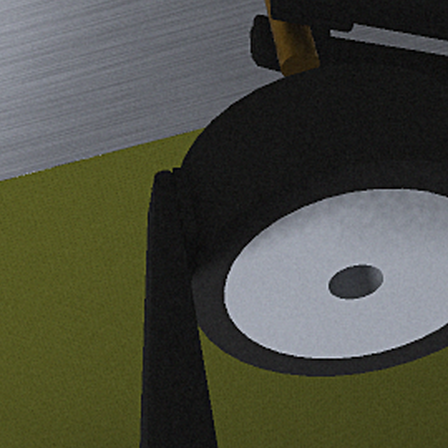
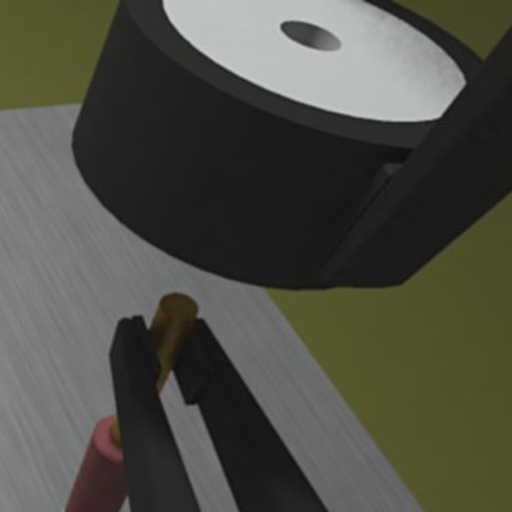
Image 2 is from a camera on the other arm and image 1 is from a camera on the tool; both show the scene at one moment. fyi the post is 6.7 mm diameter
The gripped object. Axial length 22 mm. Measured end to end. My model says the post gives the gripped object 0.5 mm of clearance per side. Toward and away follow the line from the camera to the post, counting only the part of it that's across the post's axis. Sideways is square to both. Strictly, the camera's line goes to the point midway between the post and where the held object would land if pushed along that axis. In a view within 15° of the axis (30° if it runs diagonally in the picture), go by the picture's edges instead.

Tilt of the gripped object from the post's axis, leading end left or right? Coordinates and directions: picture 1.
left
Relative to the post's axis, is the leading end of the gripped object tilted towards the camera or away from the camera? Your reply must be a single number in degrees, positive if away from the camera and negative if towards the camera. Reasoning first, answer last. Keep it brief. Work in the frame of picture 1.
Leading end at [321, 180]
20 mm back along its center line: [352, 274]
If it were straight, that would be at [347, 286]
The difference has a component of 9.5 px towards the camera
At about 3.47 px/mm, that's 9.5 / 3.47 = 2.7 mm
Its back end leans asin(2.7 / 20) = 8° that way, so its leading end points away from the camera
=> 8
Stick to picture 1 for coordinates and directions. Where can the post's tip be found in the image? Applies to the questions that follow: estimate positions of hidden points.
[301, 69]
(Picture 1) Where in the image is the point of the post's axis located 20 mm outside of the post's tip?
[322, 155]
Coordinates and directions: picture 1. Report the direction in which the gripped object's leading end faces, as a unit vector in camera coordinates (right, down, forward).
[0.03, -0.70, 0.71]
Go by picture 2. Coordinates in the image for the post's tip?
[180, 303]
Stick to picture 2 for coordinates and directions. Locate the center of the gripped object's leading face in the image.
[226, 179]
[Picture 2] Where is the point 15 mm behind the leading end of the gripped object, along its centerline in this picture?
[281, 85]
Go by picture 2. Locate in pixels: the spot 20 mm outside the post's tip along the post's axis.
[219, 213]
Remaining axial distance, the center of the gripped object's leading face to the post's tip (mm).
25.3 mm
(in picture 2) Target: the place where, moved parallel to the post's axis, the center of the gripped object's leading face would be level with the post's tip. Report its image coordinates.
[176, 298]
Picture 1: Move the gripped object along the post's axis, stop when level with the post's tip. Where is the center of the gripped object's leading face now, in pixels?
[293, 71]
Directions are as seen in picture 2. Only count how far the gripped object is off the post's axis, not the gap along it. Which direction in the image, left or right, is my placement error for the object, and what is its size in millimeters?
Left, 0.9 mm
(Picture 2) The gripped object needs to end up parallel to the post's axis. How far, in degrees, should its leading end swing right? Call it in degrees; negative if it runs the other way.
7
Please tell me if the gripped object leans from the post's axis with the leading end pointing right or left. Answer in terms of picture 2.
left
